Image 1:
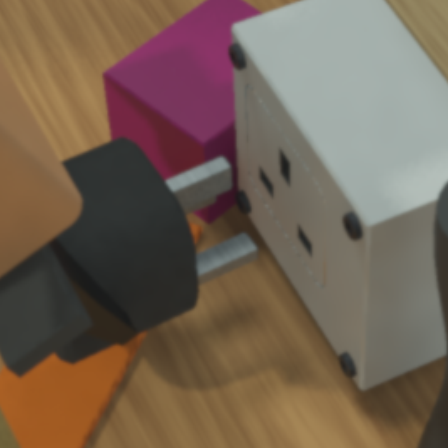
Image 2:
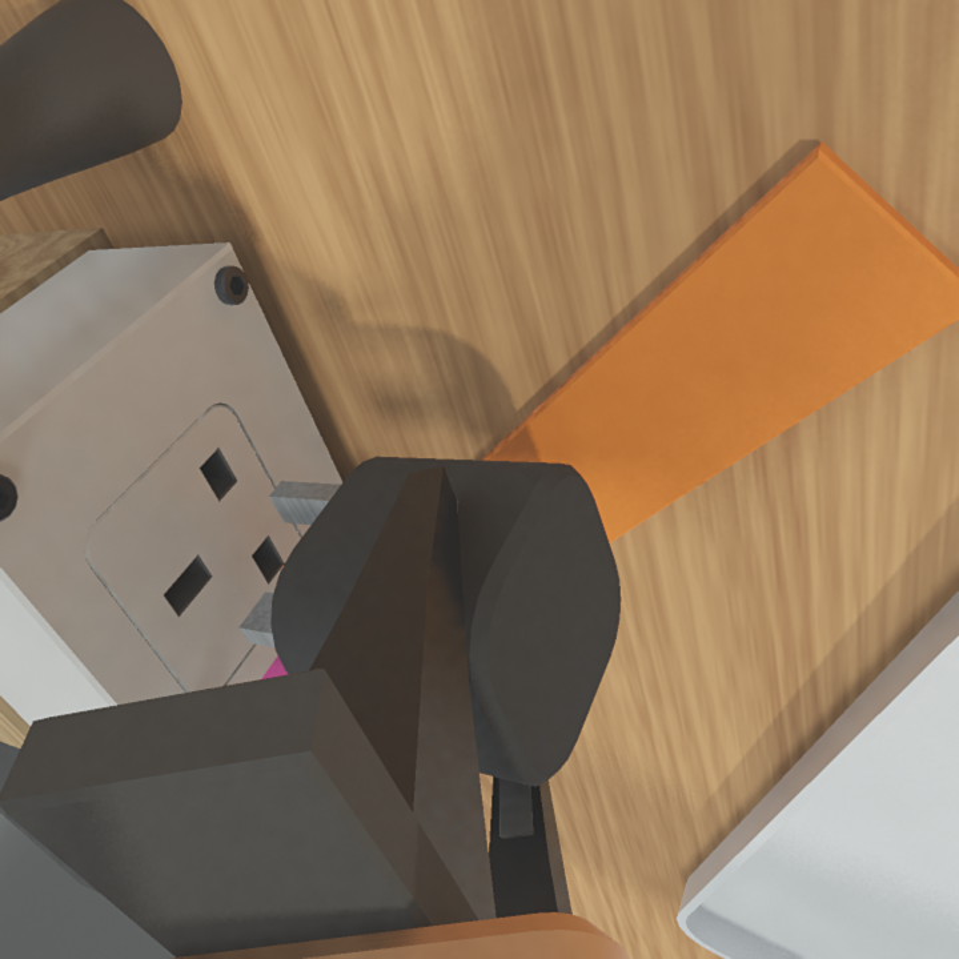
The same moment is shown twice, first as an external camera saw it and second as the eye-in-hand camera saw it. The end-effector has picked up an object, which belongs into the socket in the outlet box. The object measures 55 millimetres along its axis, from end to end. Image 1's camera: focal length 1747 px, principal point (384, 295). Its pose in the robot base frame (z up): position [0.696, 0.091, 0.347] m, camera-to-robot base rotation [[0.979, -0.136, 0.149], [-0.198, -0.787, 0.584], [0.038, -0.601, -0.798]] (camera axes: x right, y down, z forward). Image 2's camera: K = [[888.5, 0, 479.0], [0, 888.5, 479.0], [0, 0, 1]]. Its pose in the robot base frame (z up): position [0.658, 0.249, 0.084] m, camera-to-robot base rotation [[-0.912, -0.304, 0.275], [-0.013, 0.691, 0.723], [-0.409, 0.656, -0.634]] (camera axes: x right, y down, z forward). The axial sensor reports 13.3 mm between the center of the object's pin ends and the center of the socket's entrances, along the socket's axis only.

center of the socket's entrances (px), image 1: (285, 187)
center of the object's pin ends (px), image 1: (229, 192)
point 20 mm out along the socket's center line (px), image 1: (213, 214)
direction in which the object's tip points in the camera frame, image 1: [0.85, -0.40, 0.35]
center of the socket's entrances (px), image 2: (214, 555)
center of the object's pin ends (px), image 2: (279, 584)
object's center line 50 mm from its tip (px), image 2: (531, 619)
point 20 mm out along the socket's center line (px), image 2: (300, 569)
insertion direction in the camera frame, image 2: [-0.88, -0.09, 0.48]
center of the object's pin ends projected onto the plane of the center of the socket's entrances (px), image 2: (223, 573)
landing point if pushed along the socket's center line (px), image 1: (277, 173)
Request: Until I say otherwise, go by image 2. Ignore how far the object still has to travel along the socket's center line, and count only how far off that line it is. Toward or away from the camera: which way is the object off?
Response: Away from the camera
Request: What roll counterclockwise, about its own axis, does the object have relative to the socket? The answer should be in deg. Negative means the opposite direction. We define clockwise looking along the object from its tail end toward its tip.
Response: 1
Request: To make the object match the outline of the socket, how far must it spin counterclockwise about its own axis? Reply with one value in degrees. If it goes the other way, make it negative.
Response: -1
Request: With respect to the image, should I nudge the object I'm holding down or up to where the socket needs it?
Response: up
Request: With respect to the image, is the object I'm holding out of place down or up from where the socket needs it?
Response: down
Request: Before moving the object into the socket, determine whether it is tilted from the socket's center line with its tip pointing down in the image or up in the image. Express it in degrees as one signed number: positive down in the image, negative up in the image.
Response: 2
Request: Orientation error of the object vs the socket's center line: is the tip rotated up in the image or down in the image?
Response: down
